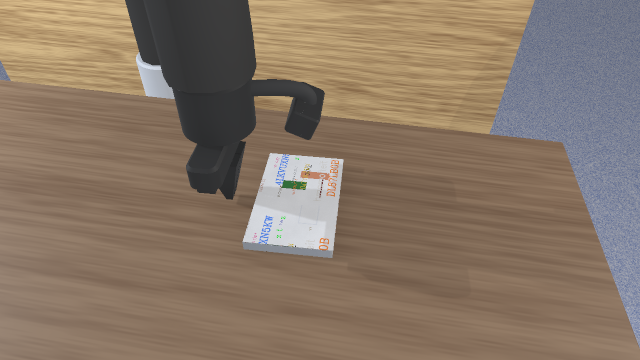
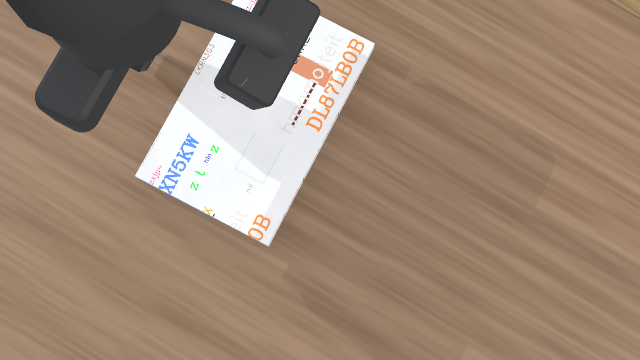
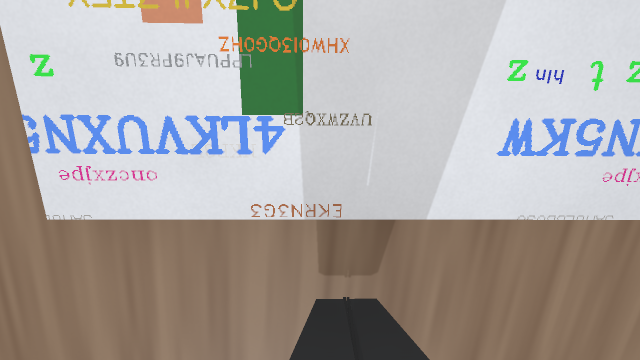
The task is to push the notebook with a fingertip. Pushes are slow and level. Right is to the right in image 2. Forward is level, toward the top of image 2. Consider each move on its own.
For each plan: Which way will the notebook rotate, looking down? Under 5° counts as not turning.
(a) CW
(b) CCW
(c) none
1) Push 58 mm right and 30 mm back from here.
c
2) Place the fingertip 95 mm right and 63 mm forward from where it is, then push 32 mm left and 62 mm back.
b
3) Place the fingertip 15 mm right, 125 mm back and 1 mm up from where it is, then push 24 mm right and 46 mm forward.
c
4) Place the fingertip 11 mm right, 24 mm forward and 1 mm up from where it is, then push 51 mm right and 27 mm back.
a
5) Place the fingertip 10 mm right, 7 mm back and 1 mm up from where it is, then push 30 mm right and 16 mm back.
c
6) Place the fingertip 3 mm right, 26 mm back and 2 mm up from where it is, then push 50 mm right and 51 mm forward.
a
